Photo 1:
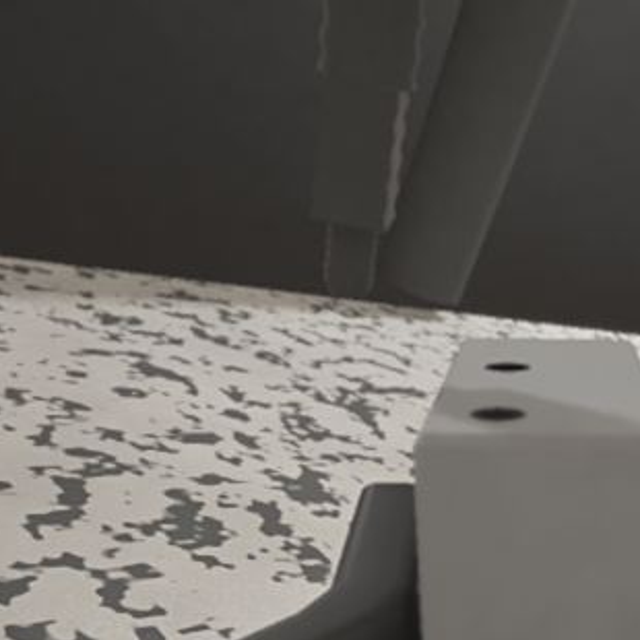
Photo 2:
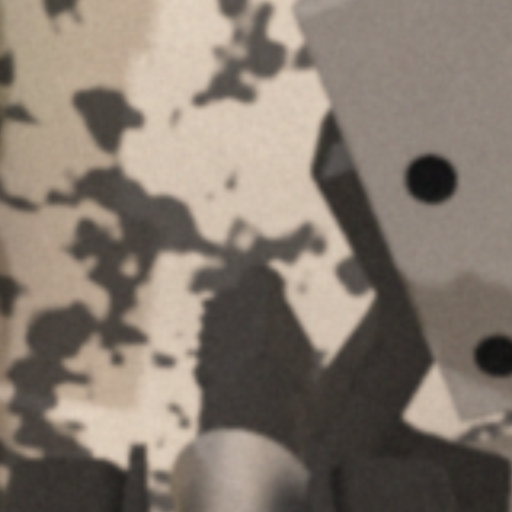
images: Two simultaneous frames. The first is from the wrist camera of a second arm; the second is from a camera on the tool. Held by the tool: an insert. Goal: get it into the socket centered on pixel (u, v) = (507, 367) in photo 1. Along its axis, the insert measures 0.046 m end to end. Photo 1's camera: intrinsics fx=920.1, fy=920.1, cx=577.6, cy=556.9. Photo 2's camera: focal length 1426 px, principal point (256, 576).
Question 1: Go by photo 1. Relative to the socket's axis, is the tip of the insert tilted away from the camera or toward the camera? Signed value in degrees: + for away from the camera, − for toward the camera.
+7.3
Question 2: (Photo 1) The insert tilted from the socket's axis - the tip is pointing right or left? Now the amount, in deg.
10.3° left
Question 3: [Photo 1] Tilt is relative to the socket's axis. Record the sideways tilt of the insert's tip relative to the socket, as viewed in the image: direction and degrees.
Left, 10.3°
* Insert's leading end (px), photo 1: (346, 295)
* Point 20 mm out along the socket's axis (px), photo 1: (505, 139)
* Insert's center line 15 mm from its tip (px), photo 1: (364, 117)
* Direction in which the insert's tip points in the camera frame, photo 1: [-0.21, 0.85, 0.48]
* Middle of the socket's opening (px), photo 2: (431, 179)
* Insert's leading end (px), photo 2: (261, 279)
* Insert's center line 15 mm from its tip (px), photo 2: (254, 382)
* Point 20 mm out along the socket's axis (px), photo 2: (384, 303)
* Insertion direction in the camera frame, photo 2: [0.26, -0.64, 0.72]
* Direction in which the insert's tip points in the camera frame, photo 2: [0.04, -0.67, 0.74]
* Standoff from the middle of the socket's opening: 6.7 mm
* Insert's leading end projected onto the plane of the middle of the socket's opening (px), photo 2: (281, 241)
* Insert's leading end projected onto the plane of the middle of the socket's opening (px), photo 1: (352, 368)
